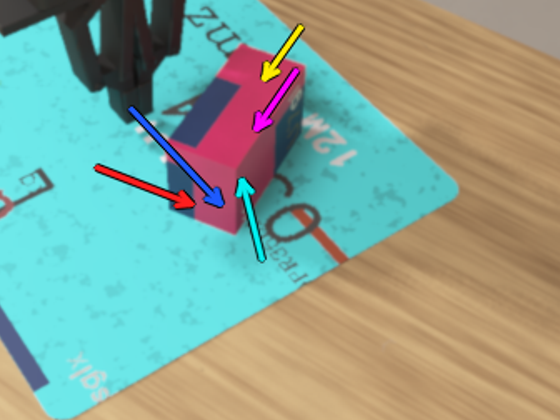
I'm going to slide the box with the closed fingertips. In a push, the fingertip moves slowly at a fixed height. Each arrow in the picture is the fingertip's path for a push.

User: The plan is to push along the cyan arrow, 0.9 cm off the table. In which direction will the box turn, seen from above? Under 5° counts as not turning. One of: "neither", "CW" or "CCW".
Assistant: CW
